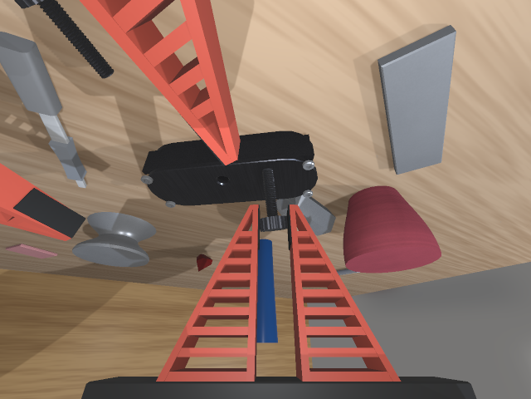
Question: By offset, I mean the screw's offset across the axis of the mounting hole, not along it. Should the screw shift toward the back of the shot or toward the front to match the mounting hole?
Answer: Toward the back

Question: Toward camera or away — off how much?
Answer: 14.3 mm toward the camera.

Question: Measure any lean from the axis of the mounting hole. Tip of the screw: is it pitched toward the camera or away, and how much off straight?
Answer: Toward, 19°

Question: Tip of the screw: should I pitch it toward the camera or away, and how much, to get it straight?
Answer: Away, 19°

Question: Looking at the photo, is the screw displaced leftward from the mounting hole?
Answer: No

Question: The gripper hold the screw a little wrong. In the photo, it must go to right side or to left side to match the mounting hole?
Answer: Left side

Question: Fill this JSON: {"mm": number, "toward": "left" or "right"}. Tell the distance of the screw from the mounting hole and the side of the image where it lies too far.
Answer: {"mm": 24.1, "toward": "right"}

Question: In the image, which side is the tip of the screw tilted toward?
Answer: Left
